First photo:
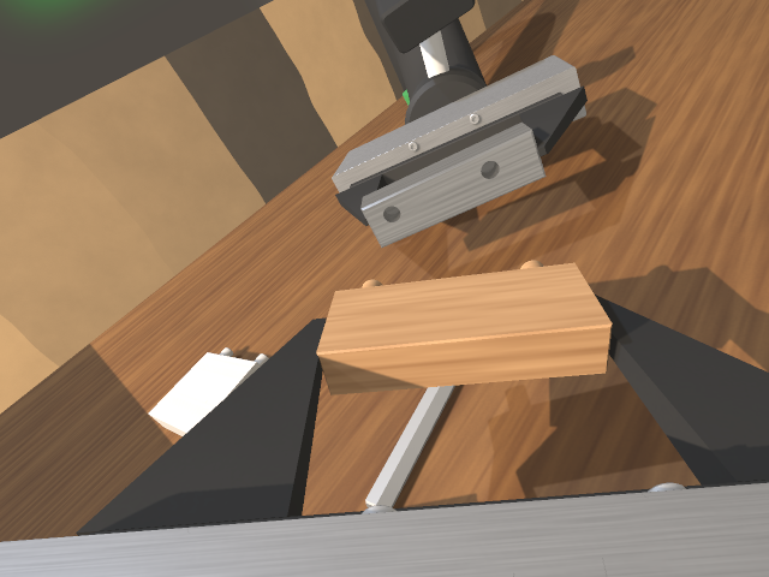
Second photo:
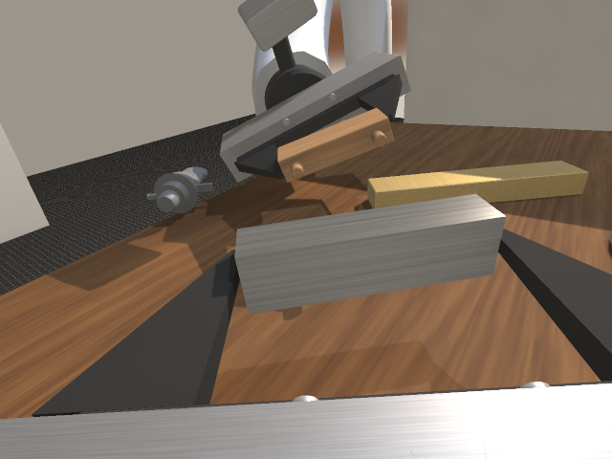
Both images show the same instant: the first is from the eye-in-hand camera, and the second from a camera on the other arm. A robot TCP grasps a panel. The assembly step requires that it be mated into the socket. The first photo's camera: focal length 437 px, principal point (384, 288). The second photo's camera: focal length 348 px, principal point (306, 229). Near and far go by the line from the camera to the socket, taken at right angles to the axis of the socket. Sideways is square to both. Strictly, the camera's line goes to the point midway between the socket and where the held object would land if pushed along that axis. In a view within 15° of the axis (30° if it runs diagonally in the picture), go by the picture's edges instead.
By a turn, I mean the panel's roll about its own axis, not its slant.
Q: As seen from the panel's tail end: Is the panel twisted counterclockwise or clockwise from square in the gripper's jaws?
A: Counterclockwise
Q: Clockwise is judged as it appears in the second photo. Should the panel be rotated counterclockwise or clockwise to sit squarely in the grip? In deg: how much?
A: Counterclockwise, 5 deg
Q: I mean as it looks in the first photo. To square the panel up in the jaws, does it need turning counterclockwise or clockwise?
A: Clockwise
